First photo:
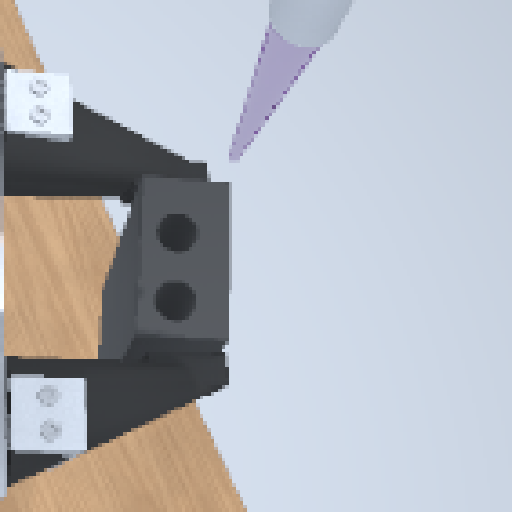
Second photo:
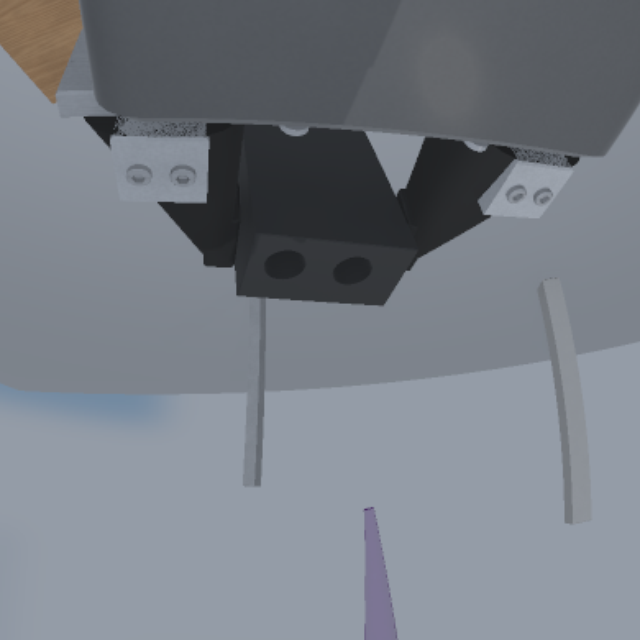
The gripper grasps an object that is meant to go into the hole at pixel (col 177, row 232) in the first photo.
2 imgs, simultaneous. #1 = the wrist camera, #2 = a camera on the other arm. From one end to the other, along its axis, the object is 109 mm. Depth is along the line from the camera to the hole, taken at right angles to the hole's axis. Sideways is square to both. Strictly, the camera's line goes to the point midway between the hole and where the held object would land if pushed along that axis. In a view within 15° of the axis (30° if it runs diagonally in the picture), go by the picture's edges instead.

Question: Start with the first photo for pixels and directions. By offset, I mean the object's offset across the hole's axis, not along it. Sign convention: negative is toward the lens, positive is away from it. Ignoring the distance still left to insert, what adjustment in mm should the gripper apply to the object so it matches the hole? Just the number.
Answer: 5.7
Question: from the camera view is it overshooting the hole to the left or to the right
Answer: to the right
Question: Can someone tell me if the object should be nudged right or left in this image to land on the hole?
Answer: It should be nudged left.
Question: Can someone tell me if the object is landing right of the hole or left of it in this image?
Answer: It's landing right of it.
